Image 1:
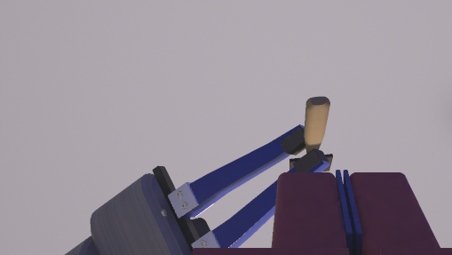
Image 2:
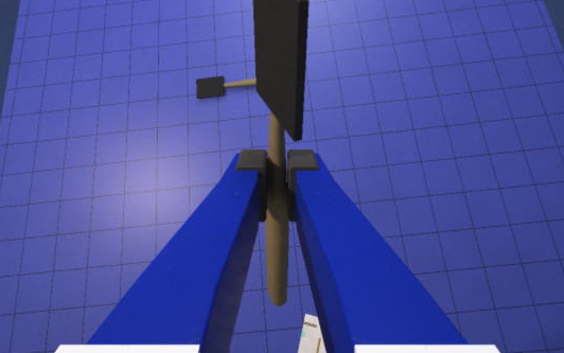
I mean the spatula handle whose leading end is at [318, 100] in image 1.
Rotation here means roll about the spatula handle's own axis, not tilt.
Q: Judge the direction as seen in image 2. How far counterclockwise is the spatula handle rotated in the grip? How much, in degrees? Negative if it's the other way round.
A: 23.3

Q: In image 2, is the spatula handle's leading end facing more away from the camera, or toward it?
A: away

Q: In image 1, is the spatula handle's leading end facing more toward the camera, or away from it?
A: toward
